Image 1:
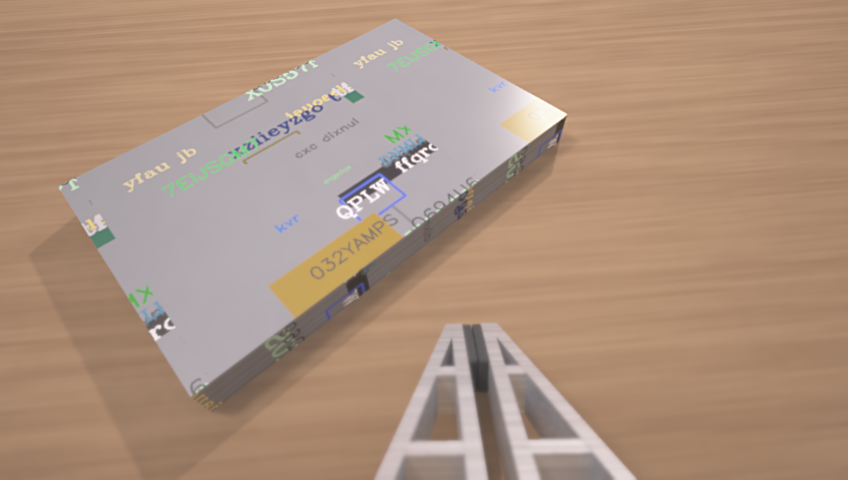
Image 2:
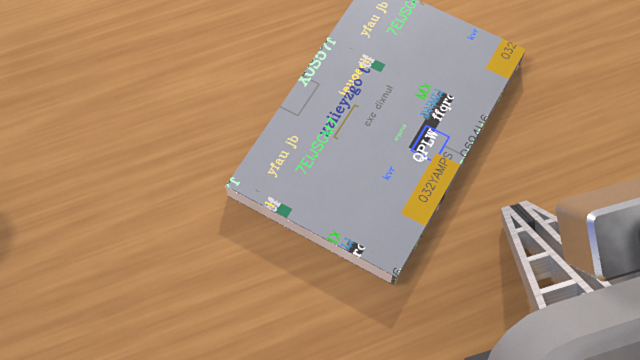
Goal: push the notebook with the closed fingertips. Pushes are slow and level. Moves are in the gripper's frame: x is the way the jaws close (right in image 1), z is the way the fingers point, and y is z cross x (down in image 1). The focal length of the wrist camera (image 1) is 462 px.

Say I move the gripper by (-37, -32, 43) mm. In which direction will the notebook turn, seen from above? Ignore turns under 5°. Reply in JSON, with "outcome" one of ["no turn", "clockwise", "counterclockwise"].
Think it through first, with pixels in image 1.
The push goes from (471, 338) to (346, 186).
In image 1, it goes mostly up.
The center of mass is at (328, 161).
The push's line passes through the center of mass.
Pushing up, through the center of mass, slides it with almost no turn.
Answer: {"outcome": "no turn"}
